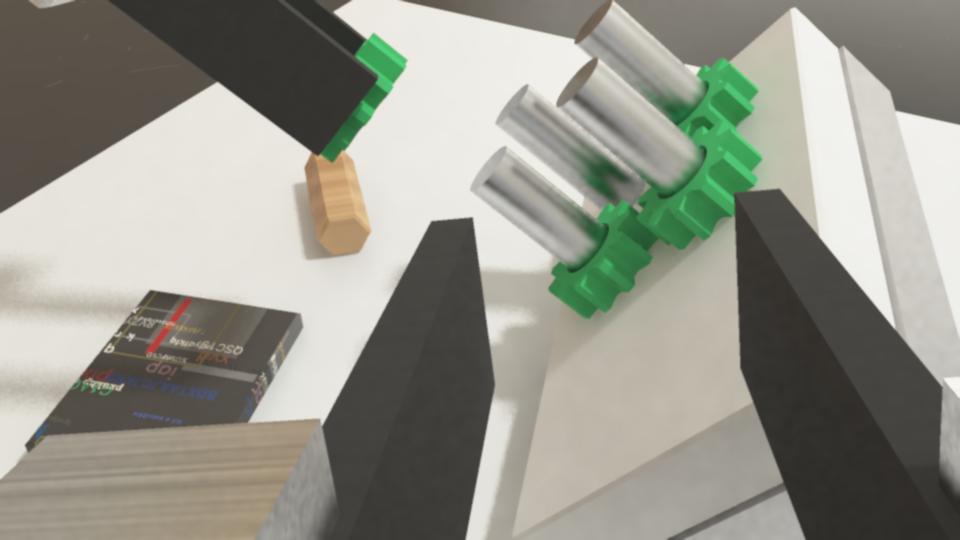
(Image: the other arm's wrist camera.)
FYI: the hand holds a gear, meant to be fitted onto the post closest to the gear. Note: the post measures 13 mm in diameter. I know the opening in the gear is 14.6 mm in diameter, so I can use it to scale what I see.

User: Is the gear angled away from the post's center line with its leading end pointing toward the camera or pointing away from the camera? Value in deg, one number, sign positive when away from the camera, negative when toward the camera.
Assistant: 1
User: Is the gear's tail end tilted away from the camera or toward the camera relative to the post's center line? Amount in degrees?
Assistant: toward, 1°
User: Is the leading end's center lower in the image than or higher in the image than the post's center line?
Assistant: lower
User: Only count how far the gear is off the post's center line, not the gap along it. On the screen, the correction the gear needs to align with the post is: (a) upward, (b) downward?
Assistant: (a) upward
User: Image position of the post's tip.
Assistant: (488,168)
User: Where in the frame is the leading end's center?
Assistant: (369,111)
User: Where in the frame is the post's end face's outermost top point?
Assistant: (505,145)
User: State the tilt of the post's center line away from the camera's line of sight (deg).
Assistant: 78°
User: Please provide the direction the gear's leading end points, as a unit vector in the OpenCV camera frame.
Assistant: [0.77, 0.58, 0.28]
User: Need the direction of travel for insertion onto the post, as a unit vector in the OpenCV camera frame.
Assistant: [0.77, 0.58, 0.27]
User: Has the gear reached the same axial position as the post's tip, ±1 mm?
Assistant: no
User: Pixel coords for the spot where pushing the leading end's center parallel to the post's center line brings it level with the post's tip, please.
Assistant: (471,192)
